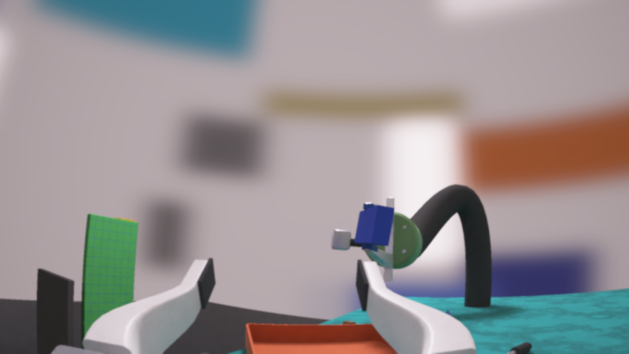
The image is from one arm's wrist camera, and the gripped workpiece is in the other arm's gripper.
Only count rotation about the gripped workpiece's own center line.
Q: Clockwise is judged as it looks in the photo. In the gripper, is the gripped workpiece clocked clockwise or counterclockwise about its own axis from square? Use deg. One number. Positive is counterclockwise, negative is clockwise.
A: -7
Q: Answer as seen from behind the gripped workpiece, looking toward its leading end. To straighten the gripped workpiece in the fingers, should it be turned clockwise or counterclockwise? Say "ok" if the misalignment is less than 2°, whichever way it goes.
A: clockwise
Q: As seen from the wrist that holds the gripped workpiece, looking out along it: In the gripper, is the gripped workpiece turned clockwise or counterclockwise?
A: counterclockwise
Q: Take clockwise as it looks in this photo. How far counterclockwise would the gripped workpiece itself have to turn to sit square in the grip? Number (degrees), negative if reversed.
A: 7
